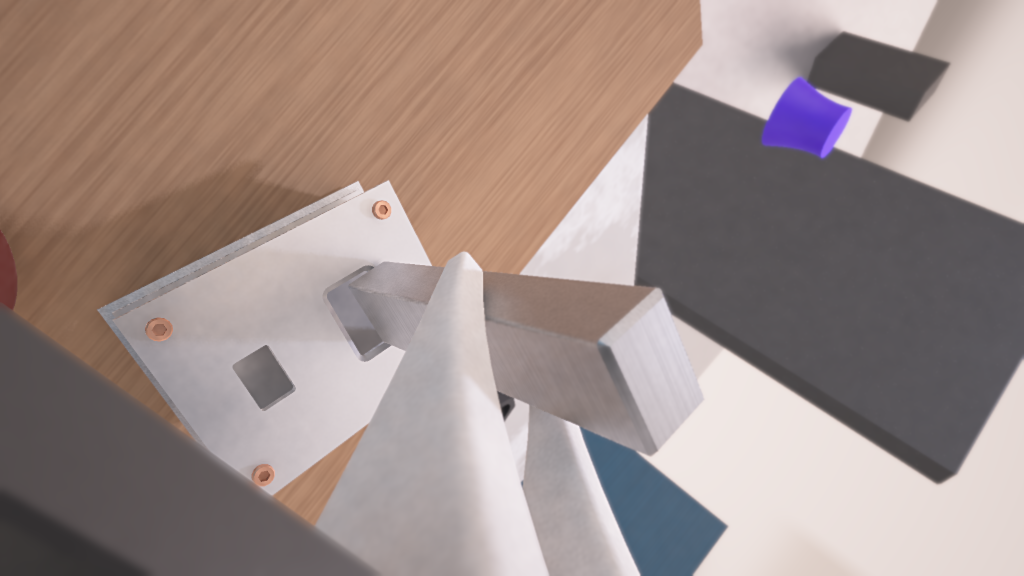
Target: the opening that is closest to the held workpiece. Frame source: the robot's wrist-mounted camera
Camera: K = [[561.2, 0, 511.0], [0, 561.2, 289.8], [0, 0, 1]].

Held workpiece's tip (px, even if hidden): [383, 301]
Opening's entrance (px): [366, 313]
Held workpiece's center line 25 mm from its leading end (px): [426, 312]
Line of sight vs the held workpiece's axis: 21.2°
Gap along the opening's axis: 0.5 mm
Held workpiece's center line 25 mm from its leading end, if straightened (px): [430, 307]
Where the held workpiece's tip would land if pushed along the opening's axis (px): [382, 301]

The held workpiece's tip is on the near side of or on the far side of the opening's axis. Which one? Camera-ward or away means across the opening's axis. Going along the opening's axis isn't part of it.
Far side

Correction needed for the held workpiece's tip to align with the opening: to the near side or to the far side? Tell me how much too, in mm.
3.6 mm to the near side

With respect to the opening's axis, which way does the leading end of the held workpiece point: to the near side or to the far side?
Far side

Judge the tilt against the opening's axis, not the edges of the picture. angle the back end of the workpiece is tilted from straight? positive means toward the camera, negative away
+1.9°

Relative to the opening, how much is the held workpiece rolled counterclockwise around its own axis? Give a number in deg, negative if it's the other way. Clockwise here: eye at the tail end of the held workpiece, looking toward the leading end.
3.2

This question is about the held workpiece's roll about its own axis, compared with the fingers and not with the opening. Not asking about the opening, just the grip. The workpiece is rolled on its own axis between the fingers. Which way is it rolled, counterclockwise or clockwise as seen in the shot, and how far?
Clockwise, 11.7°

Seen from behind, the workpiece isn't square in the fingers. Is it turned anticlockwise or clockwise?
clockwise

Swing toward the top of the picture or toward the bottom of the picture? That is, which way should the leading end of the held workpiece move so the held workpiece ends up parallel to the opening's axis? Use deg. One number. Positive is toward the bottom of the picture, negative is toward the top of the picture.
2.8

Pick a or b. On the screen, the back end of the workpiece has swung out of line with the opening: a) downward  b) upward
a
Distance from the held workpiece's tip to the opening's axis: 5.0 mm
